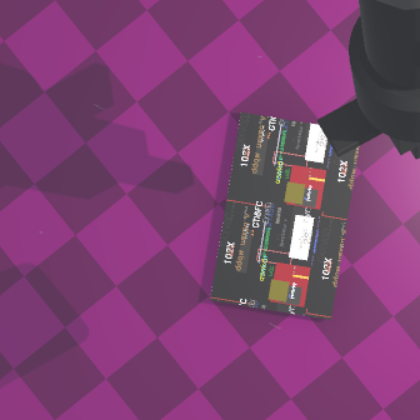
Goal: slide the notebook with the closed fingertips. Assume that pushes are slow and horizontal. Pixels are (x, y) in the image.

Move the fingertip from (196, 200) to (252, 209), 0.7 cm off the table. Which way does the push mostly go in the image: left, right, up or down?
right

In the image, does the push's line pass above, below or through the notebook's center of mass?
Through it

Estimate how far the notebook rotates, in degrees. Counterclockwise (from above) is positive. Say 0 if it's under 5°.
0
